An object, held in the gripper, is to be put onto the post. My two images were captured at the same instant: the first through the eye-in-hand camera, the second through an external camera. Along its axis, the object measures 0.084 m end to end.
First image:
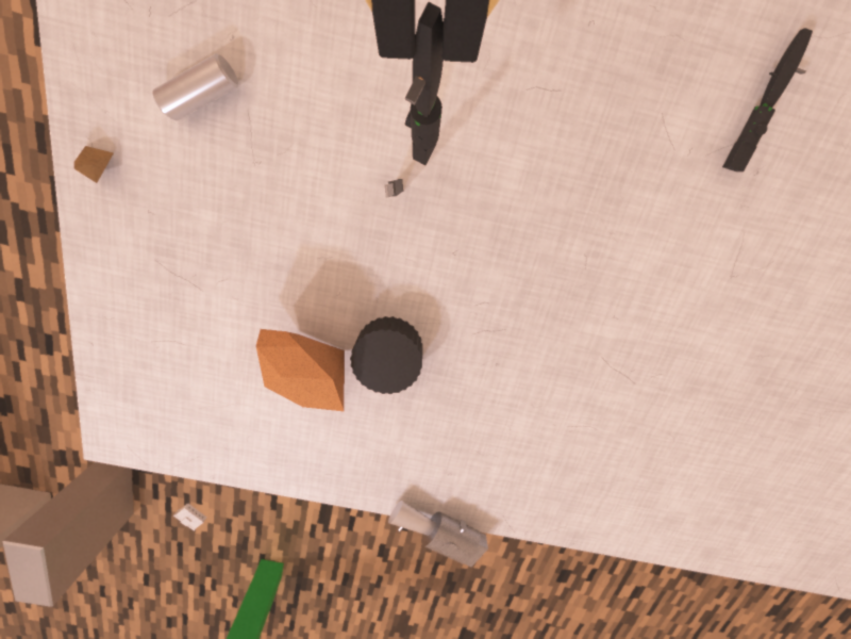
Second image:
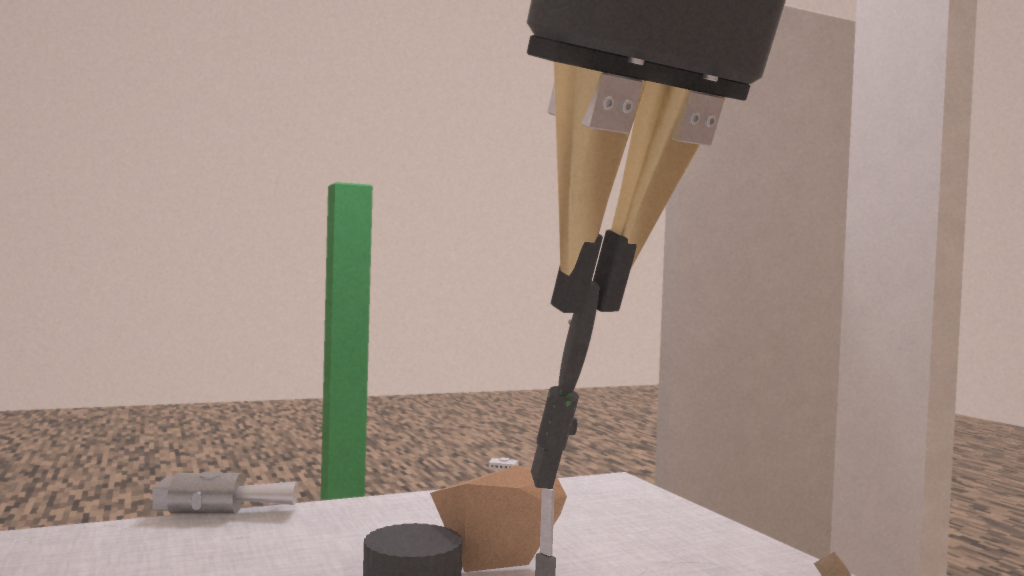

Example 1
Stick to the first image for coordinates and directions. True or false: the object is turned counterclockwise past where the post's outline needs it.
False

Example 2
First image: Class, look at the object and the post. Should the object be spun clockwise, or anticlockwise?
anticlockwise

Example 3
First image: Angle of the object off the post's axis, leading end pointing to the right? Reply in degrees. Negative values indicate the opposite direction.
-2

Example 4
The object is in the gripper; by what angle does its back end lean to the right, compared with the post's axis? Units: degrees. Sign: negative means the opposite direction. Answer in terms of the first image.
2

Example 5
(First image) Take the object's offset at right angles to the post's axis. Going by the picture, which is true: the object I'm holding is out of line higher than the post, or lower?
higher

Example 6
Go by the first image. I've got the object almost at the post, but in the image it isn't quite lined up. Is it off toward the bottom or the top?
top

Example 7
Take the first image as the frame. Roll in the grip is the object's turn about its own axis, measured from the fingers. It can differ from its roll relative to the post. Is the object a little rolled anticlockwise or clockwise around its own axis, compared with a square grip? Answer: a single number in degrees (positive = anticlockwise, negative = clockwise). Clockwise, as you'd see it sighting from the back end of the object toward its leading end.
-25

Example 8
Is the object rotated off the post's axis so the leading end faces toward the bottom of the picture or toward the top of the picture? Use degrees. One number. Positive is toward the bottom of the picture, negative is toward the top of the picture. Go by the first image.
19

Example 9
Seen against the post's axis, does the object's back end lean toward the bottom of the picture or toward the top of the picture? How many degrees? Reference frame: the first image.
up, 19°

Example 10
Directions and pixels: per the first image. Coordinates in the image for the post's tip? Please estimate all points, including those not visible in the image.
(386, 191)

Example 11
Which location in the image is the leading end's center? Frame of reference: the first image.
(424, 151)

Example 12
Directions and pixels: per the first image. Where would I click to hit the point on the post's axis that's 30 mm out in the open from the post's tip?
(379, 194)

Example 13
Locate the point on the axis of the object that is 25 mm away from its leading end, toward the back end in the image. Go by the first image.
(425, 126)

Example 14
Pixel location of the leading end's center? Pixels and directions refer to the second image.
(541, 480)

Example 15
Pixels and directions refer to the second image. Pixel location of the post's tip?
(548, 488)

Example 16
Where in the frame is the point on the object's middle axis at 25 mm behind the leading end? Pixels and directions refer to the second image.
(555, 425)

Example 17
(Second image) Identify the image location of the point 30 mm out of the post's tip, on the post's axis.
(550, 418)

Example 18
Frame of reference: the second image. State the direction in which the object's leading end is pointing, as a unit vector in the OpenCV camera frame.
[-0.21, 0.93, 0.32]

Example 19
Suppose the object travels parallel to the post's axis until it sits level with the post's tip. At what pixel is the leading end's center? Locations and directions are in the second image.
(540, 506)

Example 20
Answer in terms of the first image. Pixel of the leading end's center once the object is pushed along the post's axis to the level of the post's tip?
(424, 152)

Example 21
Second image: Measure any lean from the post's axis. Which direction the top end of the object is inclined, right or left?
It is inclined to the right.

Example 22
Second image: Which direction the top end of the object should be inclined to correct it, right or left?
It should be inclined to the left.
